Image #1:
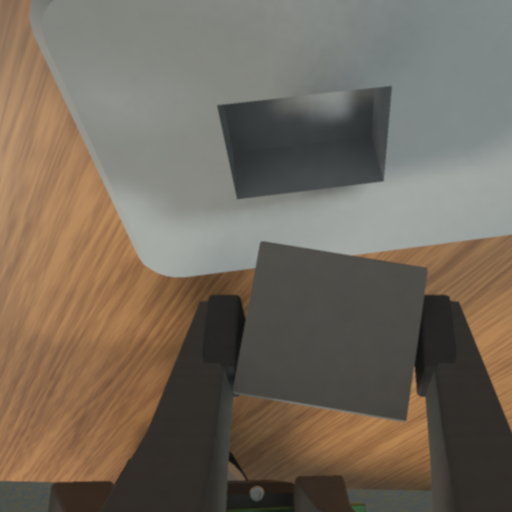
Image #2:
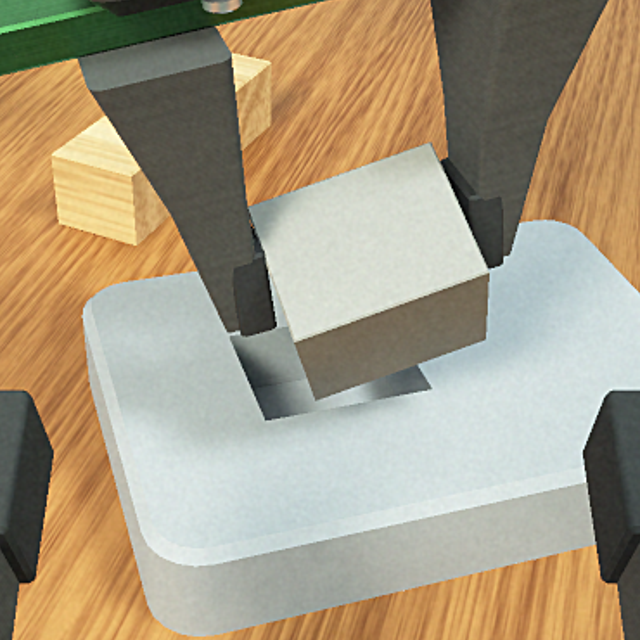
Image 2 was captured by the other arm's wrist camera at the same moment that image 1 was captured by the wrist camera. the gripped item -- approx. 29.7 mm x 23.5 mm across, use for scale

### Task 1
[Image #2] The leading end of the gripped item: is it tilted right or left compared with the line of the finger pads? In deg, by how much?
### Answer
right, 9 degrees
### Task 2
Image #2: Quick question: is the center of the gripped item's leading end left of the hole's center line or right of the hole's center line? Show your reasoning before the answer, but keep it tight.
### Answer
Leading end at [376, 309], hole at [328, 362]
Gap along the axis ≈ 19.9 mm
Pushed straight in, it lands at [369, 400]
Its miss has a component of 43.7 px right
Scale that way ≈ 5.49 px/mm
Offset = 43.7 / 5.49 = 8.0 mm
Answer: right
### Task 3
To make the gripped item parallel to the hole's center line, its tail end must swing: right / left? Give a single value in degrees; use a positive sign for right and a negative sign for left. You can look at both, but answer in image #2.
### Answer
+7
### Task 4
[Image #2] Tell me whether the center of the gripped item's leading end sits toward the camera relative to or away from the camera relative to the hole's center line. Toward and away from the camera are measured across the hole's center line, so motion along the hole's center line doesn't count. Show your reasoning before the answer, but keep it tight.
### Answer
Image #2: leading end at [376, 309], hole at [328, 362]
Image #1: leading end at [342, 263], hole at [308, 147]
Let g be the gap along the axis, d the offset away from image #2's camera, and s the offset to the right in image #2
s ≈ 8.0 mm
In image #2 it looks 9.2 mm out along the axis: 0.78 g + 0.62 d - 0.01 s = 9.2
In image #1 it looks 23.0 mm out along the axis: 0.7 g - 0.64 d + 0.32 s = 23.0
Solving: g = 19.9 mm, d = -10.1 mm
Answer: toward
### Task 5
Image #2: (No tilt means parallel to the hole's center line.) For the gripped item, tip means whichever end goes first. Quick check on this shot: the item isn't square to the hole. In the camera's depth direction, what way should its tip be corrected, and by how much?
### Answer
Toward the camera, 31°
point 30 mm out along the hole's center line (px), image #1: [331, 272]
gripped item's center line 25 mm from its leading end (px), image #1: [321, 393]
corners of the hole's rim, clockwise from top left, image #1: [216, 105], [392, 85], [383, 181], [237, 199]
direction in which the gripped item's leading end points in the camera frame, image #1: [0.16, -0.98, 0.14]
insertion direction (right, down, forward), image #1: [-0.15, -0.81, 0.57]
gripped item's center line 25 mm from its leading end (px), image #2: [365, 243]
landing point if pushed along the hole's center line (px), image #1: [327, 187]
